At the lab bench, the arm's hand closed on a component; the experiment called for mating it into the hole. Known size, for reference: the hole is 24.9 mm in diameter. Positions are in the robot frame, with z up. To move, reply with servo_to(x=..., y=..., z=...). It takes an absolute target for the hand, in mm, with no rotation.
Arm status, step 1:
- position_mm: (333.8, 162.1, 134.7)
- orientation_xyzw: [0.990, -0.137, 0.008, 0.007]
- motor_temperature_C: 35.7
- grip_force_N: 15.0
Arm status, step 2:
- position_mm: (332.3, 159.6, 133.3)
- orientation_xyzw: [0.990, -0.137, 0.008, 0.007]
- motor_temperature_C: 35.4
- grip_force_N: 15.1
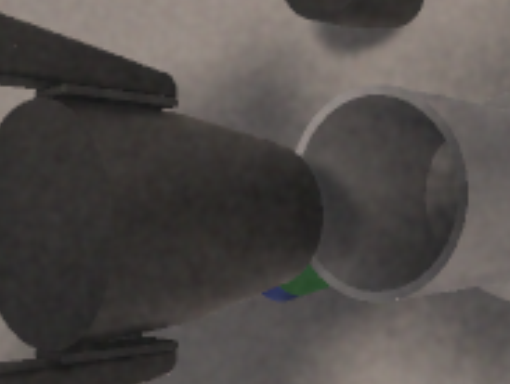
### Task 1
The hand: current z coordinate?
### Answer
133.3 mm
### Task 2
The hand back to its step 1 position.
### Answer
servo_to(x=333.8, y=162.1, z=134.7)
